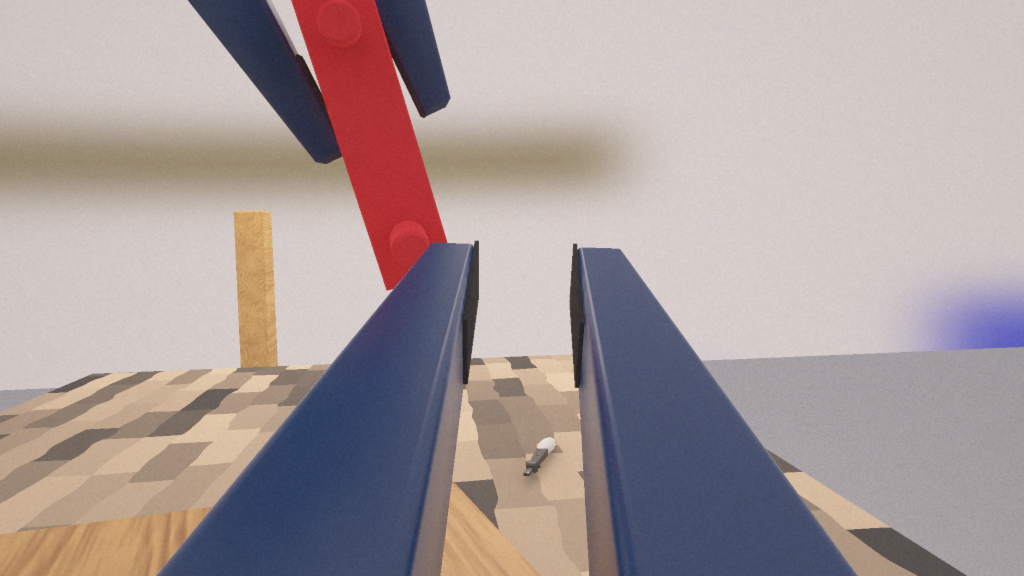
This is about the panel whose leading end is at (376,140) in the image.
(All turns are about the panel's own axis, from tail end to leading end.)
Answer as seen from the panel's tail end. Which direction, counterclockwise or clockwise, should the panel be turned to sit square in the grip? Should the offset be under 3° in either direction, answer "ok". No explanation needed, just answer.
Clockwise
